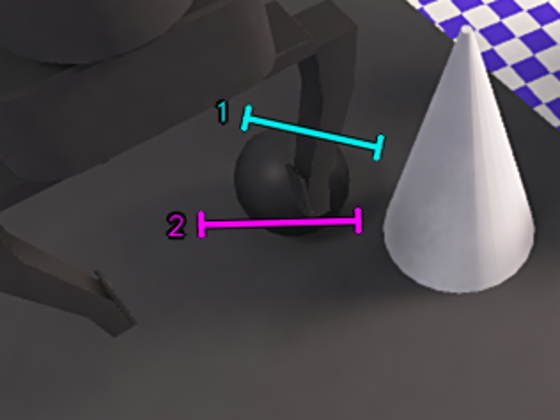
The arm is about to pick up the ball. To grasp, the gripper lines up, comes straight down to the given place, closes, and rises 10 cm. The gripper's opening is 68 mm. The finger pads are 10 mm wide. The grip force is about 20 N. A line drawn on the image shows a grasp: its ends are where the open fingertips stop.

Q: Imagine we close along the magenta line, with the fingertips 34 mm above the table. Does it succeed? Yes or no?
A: No
